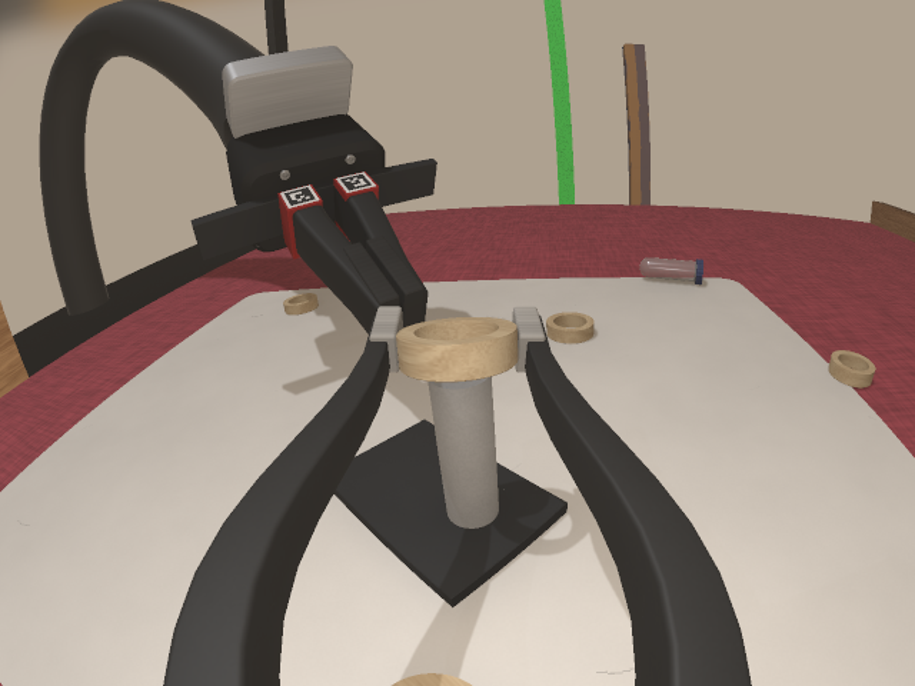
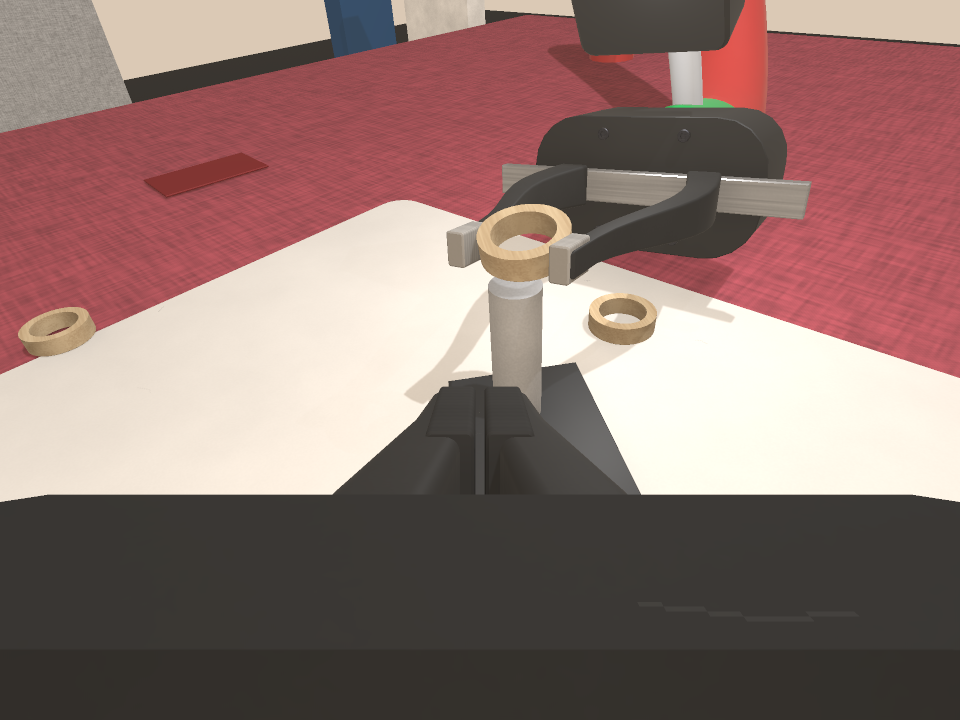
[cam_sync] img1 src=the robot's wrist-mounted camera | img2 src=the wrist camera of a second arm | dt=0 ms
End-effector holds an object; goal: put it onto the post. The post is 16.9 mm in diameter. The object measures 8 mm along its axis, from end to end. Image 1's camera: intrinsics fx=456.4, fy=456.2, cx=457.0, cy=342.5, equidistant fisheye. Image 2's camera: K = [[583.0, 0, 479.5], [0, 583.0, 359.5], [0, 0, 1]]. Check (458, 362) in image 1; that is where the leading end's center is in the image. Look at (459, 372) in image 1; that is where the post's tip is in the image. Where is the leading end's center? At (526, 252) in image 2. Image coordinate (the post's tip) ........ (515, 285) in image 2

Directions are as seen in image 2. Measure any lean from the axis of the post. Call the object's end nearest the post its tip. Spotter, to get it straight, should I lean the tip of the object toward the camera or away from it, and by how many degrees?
Toward the camera, 9°
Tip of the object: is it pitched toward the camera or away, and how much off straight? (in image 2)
Away, 9°
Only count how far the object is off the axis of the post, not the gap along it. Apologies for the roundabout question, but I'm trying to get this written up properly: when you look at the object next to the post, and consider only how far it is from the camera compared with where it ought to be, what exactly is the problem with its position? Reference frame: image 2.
It's too far from the camera
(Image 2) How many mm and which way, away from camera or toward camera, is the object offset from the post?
7.2 mm away from the camera.
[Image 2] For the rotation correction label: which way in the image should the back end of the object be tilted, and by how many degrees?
Right, 6°
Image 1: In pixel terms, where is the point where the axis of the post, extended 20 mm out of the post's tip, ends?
(451, 301)
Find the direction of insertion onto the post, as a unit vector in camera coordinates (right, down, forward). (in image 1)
[0.09, 0.90, 0.42]
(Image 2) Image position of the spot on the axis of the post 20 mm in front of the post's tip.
(514, 224)
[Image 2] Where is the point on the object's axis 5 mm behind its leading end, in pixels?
(524, 239)
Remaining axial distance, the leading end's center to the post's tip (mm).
7.1 mm
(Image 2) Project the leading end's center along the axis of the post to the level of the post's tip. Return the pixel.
(526, 273)
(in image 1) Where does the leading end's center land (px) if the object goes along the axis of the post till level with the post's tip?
(461, 388)
